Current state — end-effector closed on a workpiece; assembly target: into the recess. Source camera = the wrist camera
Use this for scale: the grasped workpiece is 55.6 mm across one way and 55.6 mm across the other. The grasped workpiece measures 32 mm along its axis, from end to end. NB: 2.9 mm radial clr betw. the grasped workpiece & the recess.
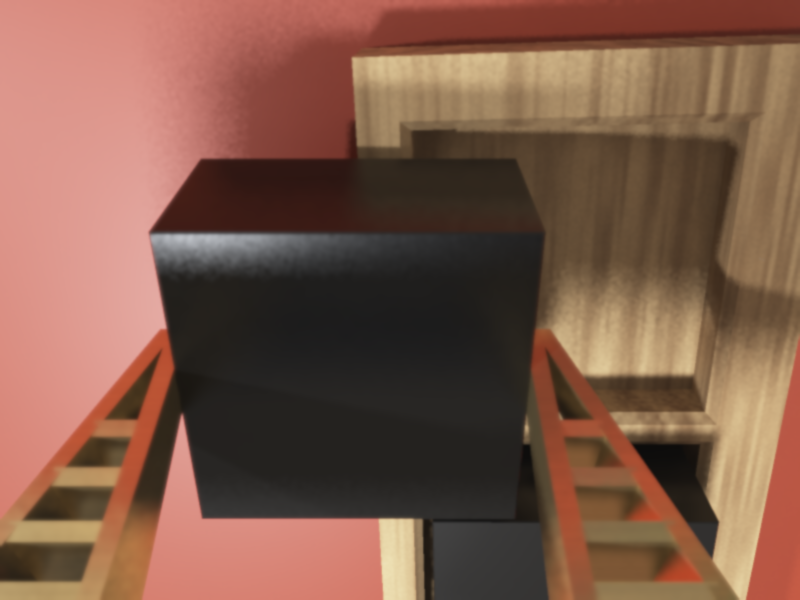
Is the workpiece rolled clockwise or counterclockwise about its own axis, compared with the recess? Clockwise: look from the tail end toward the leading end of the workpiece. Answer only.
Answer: clockwise
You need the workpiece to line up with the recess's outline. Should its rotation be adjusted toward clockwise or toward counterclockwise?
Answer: It should be adjusted toward counterclockwise.
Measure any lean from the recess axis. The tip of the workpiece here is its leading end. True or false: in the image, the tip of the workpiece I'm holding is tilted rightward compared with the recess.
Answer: False
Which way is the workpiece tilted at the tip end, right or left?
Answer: Left
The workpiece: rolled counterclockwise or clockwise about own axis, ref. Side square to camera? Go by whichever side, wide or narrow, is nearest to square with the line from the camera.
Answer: counterclockwise
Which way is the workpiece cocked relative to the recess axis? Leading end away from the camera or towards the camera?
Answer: towards
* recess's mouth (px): (570, 285)
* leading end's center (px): (362, 295)
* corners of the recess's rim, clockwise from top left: (410, 132), (754, 123), (708, 416), (418, 417)
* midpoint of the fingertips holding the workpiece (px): (356, 341)
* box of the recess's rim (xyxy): [410, 123, 754, 417]
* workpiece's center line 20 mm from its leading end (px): (357, 351)
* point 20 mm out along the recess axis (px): (588, 329)
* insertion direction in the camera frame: [0.05, -0.41, 0.91]
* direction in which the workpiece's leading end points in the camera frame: [0.00, -0.50, 0.87]
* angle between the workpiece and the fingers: 16.1 degrees
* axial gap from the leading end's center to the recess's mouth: 4 mm
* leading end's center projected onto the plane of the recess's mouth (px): (364, 286)
